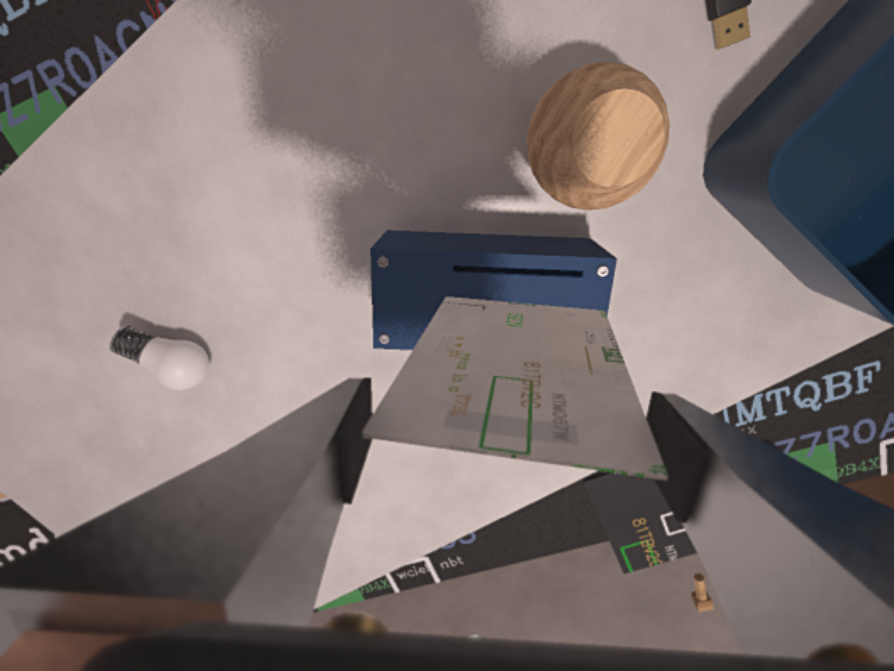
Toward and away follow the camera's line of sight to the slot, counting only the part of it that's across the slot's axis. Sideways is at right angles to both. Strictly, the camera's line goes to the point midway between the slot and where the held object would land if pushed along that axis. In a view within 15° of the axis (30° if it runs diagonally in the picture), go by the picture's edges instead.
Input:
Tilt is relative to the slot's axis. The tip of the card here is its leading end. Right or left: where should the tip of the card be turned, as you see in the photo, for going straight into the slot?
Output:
left

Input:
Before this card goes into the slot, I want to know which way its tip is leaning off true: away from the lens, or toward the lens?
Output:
Away from the lens

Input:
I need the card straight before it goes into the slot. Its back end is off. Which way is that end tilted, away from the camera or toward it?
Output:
Toward the camera.

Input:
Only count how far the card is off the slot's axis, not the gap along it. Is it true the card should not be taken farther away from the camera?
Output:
No

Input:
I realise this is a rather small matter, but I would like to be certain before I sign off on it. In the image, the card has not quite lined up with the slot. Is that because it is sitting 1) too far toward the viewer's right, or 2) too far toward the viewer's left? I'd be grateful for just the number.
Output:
2
